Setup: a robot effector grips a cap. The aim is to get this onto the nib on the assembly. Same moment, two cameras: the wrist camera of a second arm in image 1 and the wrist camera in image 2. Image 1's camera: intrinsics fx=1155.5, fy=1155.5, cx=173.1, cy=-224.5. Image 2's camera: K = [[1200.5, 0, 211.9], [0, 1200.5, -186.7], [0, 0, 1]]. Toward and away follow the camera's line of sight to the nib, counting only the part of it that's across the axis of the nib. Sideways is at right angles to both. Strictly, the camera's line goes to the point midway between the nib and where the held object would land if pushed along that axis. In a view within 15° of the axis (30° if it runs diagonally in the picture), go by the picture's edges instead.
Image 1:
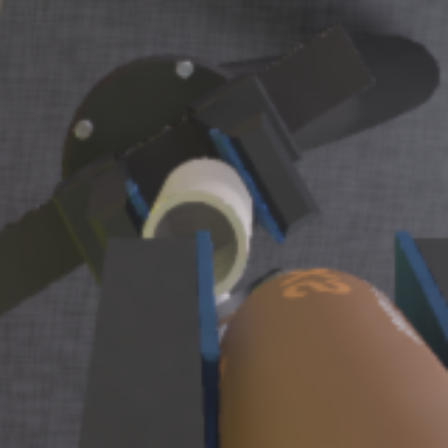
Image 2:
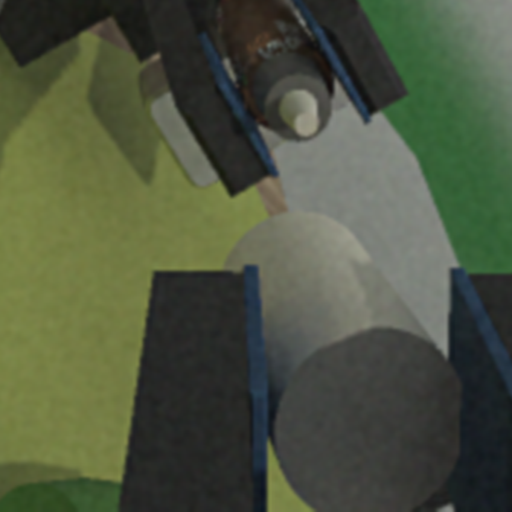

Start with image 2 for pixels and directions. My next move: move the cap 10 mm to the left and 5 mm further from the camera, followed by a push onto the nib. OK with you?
No. That move goes the wrong way. Swing the cap's back end 6° to the left and 3° nearer to the camera, pivoting on its leading end. Move the cap 10 mm to the right and 5 mm further from the camera. Then guide it straight on.
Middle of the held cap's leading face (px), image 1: (194, 246)
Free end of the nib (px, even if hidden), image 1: (289, 307)
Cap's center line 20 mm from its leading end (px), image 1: (202, 219)
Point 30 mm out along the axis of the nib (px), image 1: (268, 254)
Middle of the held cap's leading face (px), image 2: (294, 288)
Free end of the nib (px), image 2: (306, 124)
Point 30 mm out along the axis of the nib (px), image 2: (334, 180)
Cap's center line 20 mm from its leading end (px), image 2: (341, 371)
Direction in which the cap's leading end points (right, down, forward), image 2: [-0.17, -0.03, 0.99]
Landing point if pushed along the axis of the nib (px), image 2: (242, 122)
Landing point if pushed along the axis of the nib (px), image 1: (205, 365)
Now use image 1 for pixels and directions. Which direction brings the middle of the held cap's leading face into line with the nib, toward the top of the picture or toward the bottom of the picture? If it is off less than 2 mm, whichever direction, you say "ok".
Up
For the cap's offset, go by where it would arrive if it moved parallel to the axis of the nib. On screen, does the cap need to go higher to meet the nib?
Yes
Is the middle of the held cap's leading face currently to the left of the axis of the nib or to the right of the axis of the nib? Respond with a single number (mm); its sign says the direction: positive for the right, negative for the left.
-9
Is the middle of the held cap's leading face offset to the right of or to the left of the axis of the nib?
Left
